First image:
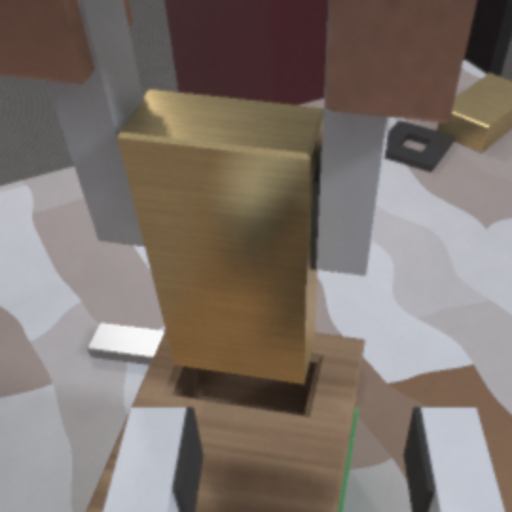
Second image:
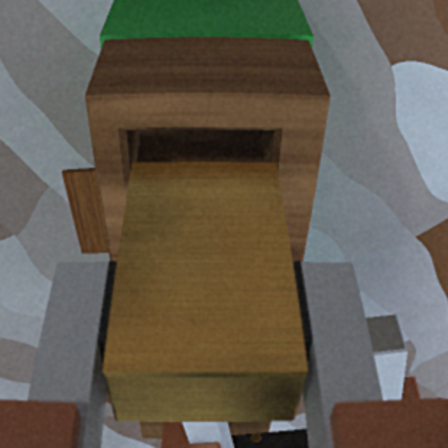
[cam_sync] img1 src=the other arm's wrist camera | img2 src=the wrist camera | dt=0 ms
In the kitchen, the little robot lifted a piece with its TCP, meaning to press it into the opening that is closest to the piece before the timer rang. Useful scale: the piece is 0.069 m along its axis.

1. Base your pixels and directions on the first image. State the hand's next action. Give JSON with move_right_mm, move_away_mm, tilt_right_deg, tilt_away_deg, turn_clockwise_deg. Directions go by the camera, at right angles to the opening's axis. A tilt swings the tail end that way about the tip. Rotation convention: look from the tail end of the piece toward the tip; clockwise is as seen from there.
{"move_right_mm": -0.9, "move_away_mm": 0.7, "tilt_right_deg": 0, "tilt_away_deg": 0, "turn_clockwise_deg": 0}
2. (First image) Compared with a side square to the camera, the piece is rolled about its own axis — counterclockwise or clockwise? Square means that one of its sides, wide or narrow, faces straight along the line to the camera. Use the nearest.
clockwise
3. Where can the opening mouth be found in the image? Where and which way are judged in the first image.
(245, 374)
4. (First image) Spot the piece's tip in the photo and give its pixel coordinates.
(246, 352)
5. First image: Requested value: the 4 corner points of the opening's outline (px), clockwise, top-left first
(191, 339), (316, 358), (304, 411), (170, 391)
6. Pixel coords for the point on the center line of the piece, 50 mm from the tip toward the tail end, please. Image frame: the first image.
(231, 202)
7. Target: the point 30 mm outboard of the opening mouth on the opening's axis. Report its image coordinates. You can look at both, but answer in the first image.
(238, 302)
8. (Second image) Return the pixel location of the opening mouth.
(200, 164)
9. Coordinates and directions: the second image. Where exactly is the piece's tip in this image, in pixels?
(204, 187)
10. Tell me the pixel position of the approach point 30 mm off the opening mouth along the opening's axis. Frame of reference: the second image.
(200, 232)
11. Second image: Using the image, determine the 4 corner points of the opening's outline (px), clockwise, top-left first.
(125, 133), (275, 133), (269, 194), (131, 194)
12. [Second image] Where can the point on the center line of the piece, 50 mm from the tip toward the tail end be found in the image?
(204, 328)
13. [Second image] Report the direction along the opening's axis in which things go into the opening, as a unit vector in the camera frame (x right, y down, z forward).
[0.00, -0.76, 0.64]
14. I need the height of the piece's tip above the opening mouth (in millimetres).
10.8 mm
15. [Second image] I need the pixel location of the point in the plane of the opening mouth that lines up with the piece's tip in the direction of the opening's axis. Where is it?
(204, 165)
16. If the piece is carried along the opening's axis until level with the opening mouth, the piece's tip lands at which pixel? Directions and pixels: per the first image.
(248, 375)
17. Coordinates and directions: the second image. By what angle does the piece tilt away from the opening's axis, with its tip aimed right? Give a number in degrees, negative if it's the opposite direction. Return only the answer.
0
